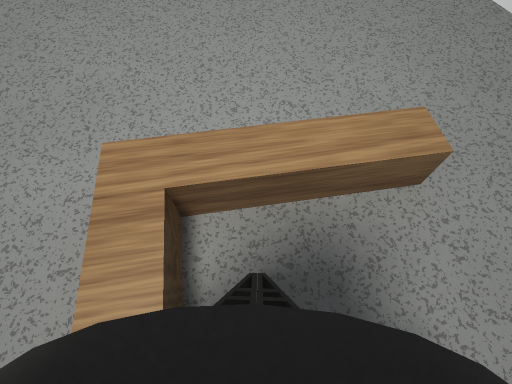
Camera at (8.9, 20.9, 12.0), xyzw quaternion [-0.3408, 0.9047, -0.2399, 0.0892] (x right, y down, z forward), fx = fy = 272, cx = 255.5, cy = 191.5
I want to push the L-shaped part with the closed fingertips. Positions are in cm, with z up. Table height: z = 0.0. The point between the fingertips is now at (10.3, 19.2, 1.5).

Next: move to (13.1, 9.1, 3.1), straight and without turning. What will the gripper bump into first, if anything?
The L-shaped part

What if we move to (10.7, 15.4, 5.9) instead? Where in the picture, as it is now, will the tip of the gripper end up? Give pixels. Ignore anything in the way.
(332, 137)
